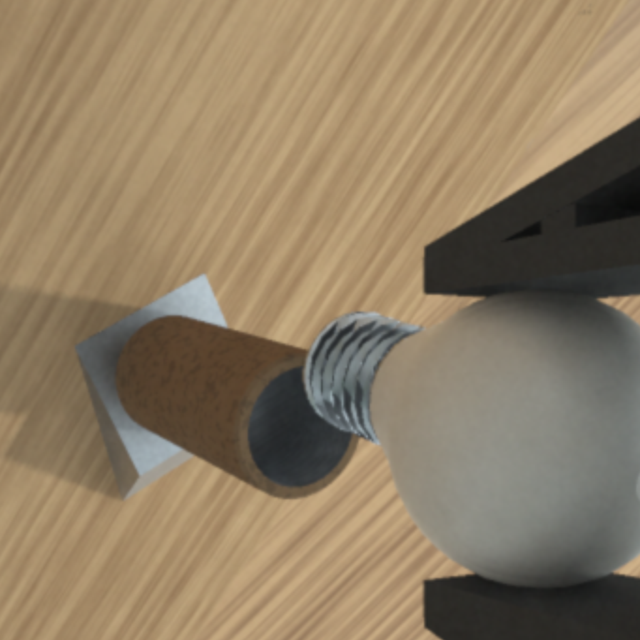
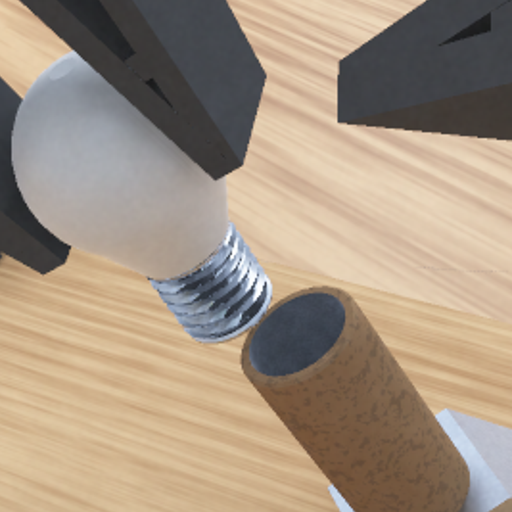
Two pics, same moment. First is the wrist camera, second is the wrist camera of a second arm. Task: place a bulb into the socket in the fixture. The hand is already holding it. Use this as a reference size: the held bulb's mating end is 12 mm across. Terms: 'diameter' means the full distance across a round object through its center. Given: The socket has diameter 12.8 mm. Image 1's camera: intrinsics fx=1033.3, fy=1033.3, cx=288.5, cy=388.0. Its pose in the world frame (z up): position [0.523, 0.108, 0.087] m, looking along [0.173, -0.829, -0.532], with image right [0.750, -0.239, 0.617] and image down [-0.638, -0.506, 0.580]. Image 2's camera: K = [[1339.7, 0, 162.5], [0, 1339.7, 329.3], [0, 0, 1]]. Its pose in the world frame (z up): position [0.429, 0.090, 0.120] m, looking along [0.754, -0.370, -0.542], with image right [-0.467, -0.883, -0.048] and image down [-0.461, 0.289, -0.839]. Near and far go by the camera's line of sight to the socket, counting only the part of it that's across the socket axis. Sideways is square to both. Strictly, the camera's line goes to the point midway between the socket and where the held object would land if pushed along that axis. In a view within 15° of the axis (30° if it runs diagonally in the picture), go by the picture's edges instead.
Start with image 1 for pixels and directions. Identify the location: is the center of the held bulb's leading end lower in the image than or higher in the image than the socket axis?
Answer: Higher
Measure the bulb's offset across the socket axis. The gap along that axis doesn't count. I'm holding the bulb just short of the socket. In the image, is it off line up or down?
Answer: up
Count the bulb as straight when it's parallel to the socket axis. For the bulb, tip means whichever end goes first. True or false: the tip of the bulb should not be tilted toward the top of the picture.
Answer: True
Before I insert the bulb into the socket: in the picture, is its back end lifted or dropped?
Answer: Dropped
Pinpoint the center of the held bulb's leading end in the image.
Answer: (351, 368)
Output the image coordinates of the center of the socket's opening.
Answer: (302, 427)
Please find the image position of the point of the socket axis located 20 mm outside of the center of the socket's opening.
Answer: (422, 475)
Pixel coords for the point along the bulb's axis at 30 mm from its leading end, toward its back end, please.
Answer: (571, 450)
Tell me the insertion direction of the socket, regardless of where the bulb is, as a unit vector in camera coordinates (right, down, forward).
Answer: [-0.51, -0.18, 0.84]
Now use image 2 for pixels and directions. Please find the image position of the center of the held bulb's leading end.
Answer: (230, 309)
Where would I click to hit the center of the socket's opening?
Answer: (296, 333)
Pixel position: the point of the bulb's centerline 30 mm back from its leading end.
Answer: (101, 123)
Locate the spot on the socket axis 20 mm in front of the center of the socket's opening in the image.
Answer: (209, 217)
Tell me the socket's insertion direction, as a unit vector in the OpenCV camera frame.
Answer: [0.53, 0.64, 0.56]
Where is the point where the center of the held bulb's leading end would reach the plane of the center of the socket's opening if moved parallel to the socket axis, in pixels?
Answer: (249, 333)
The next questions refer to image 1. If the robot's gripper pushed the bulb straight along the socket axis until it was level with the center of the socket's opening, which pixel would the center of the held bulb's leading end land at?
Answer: (326, 361)
